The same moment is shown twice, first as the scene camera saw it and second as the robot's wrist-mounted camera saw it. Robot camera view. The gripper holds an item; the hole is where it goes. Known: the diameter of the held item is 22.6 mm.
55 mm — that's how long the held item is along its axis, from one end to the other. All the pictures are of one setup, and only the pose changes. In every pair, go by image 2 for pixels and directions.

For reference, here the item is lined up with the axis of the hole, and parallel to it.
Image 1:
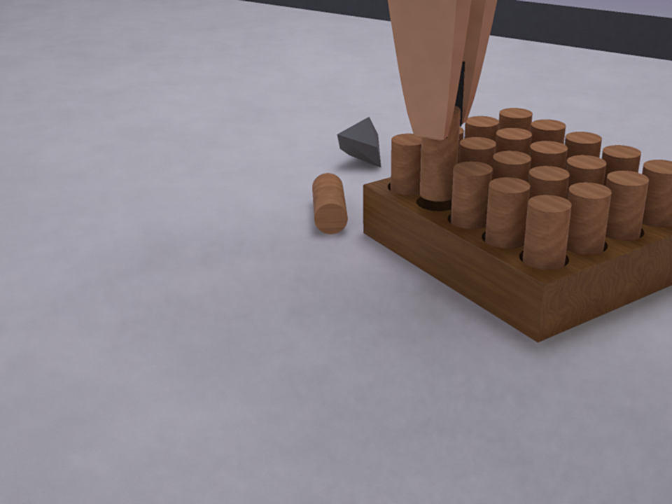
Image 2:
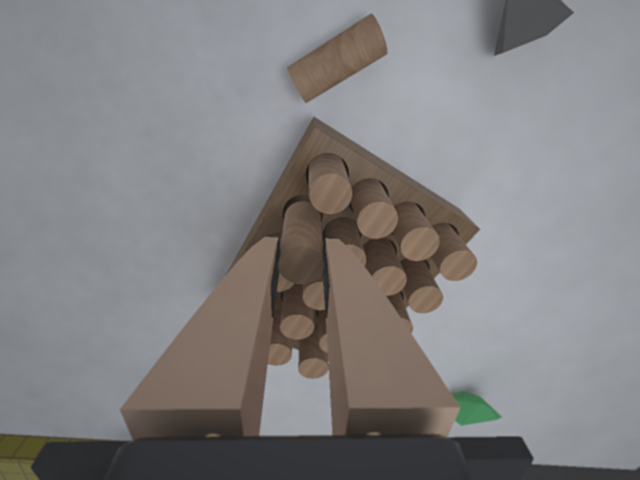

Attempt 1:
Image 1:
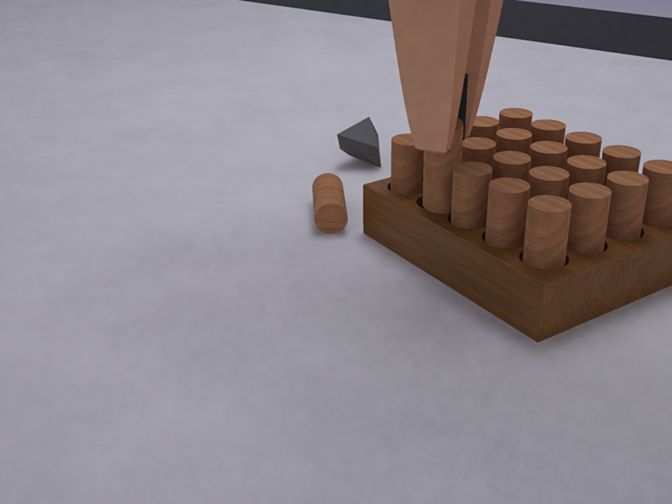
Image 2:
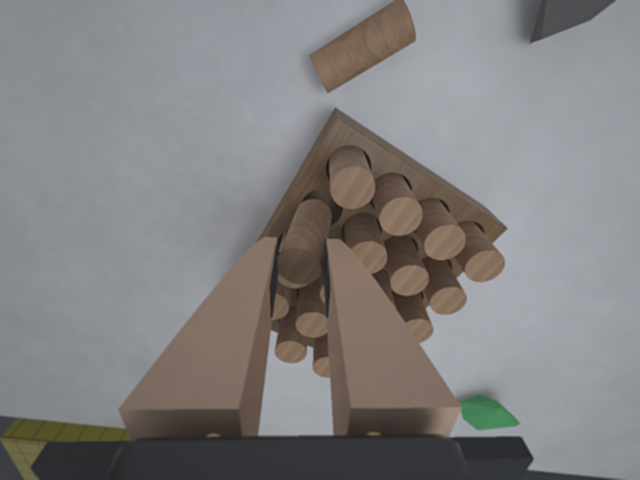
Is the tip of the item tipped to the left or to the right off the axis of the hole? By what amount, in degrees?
Right, 6.4 deg
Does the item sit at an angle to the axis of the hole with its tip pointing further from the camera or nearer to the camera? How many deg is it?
Nearer, 2.2 deg
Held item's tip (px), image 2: (314, 215)
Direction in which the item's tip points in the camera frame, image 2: [0.12, -0.54, 0.84]

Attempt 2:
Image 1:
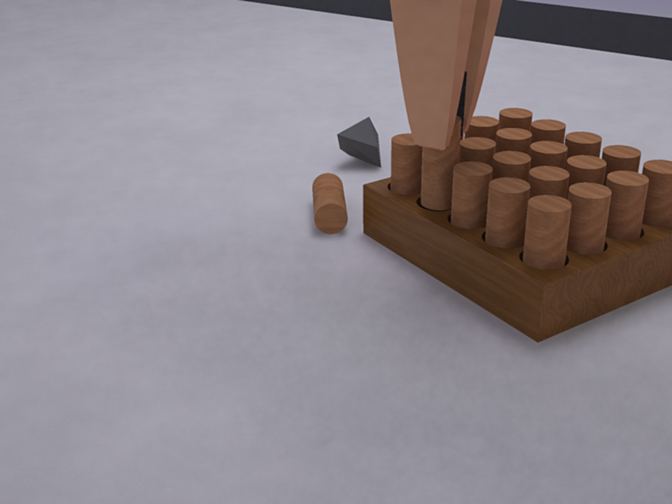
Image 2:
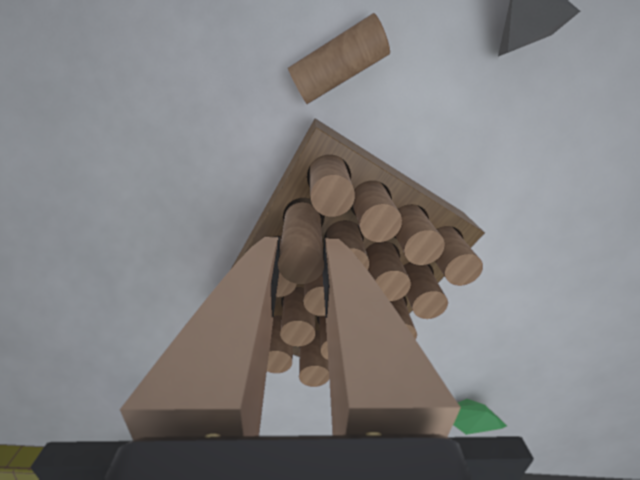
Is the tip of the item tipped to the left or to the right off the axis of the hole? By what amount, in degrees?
0.0 deg
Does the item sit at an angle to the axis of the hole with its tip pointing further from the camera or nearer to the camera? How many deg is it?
Further, 0.2 deg
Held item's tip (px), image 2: (302, 219)
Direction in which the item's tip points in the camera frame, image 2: [-0.04, -0.48, 0.88]

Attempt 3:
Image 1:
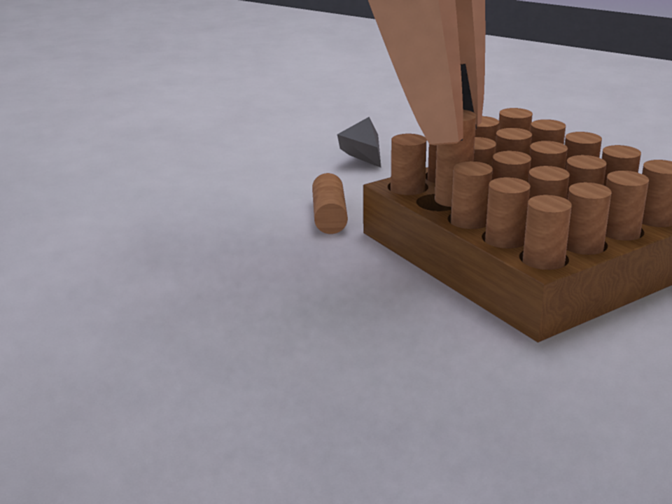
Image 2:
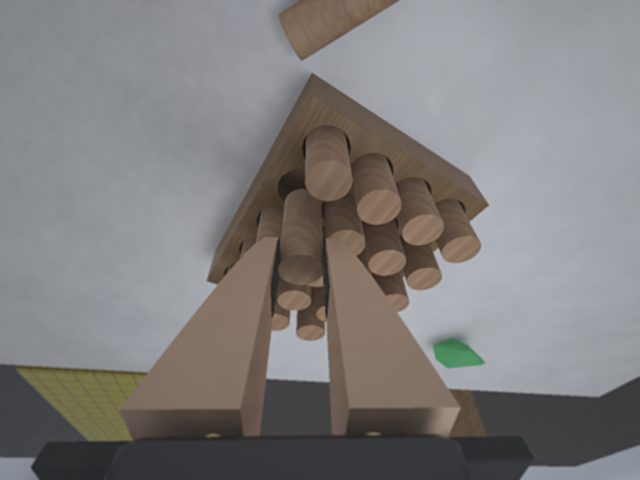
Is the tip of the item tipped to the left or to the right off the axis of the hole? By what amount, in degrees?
0.0 deg
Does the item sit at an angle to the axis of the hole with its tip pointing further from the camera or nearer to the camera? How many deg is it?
0.0 deg
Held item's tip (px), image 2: (303, 204)
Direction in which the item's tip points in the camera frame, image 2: [-0.03, -0.69, 0.72]

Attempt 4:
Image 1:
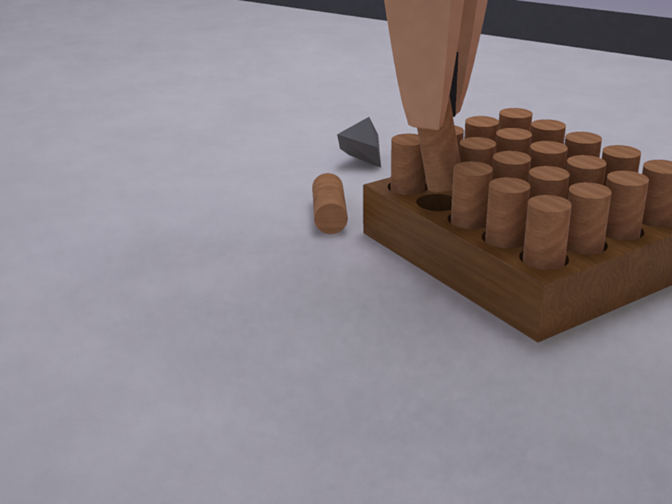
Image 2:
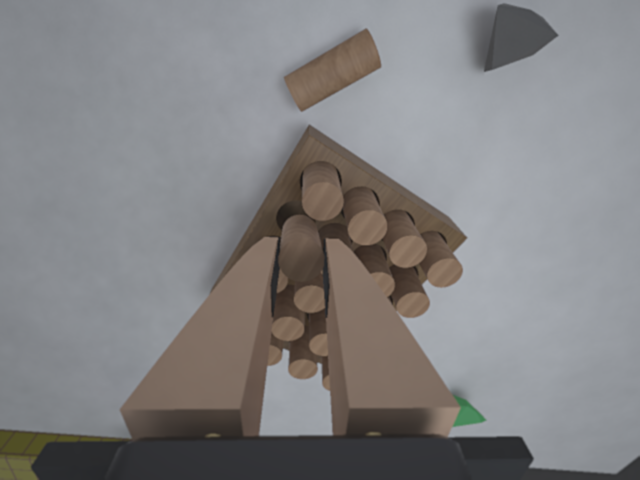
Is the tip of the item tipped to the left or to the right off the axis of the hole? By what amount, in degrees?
Left, 1.4 deg
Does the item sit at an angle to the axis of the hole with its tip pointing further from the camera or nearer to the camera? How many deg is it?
Further, 13.2 deg
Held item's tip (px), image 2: (299, 231)
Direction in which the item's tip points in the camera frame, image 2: [-0.08, -0.29, 0.95]
